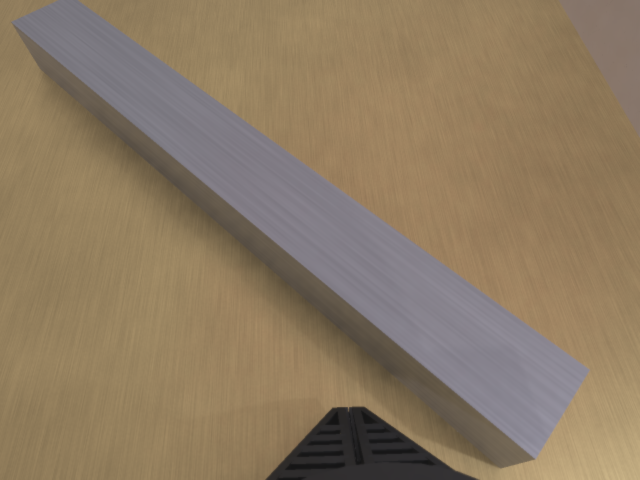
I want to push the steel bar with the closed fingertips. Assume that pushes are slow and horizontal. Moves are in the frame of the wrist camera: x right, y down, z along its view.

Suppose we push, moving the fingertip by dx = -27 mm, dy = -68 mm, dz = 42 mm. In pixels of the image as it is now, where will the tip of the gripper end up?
(271, 198)

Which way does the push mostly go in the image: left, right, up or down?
up

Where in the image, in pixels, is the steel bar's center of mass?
(233, 174)

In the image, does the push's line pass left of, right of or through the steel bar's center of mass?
Right of it

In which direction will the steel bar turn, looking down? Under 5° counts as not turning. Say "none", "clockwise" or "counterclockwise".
counterclockwise
